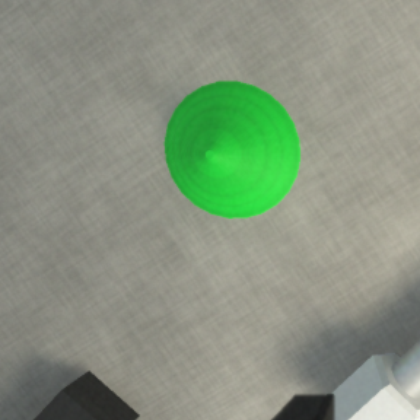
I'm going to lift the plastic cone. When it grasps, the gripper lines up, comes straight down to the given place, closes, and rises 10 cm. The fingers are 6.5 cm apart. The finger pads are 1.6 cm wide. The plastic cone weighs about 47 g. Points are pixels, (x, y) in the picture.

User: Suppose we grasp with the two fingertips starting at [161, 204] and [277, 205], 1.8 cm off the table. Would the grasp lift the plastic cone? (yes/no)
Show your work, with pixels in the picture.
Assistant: Way in: clear.
Between the pads: nothing. They close 0.3 cm short of it.
Answer: no
